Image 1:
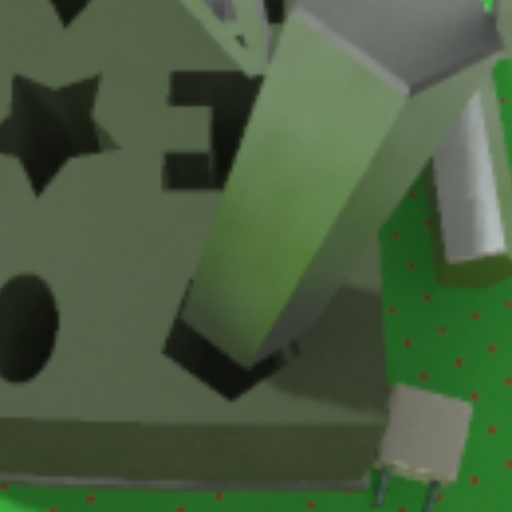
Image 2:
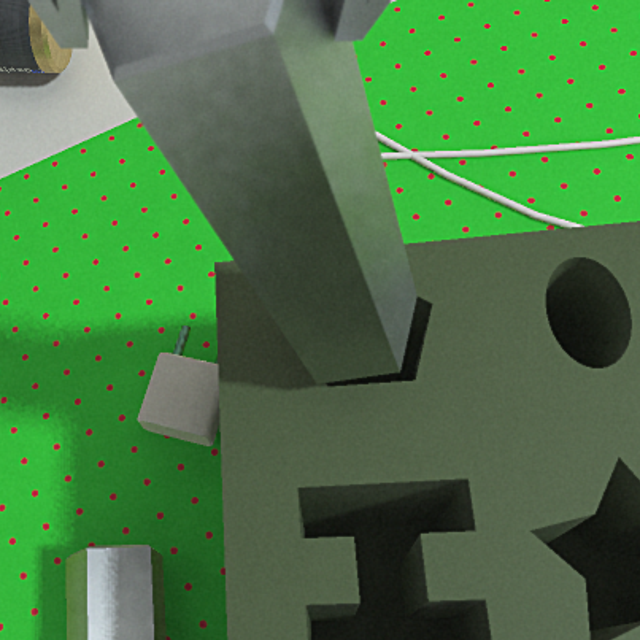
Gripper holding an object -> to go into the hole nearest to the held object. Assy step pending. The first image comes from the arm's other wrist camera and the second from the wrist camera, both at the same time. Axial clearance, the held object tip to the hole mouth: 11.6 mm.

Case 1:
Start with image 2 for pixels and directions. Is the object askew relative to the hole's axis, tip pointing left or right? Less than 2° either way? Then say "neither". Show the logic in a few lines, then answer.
Tip at (353, 327)
50 mm back along its center line: (316, 247)
If it were straight, that would be at (359, 241)
The difference has a component of 42.5 px left
At about 4.32 px/mm, that's 42.5 / 4.32 = 9.8 mm
Its upper end leans asin(9.8 / 50) = 11° that way, so its tip points right
=> Right
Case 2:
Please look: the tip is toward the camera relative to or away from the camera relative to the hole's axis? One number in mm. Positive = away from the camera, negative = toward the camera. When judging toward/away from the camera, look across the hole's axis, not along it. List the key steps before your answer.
Image 2: tip at (353, 327), hole at (365, 329)
Image 1: tip at (245, 305), hole at (231, 332)
Let g be the gap along the axis, d the offset away from image 2's camera, and s the offset to the right in image 2
s ≈ -3.6 mm
In image 2 it looks 0.2 mm out along the axis: 0.4 g + 0.92 d + 0.02 s = 0.2
In image 1 it looks 7.5 mm out along the axis: 0.35 g - 0.9 d + 0.25 s = 7.5
Solving: g = 11.7 mm, d = -4.8 mm
=> -4.8
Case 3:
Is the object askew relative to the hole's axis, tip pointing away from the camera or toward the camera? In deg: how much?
Away, 2°
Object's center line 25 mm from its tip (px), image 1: (262, 270)
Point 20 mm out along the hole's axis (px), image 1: (229, 307)
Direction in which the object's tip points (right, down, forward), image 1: [-0.32, 0.50, 0.80]
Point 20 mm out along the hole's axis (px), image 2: (368, 301)
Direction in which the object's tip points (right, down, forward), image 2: [0.36, 0.32, 0.87]
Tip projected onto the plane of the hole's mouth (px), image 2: (352, 343)
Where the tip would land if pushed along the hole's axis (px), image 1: (246, 319)
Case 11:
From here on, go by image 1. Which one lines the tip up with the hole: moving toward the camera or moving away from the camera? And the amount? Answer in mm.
Toward, 3.8 mm
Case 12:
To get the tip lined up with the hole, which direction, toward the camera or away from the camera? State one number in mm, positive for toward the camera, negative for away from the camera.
+3.8
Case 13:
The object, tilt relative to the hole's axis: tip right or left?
Left
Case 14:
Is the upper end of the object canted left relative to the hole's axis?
No
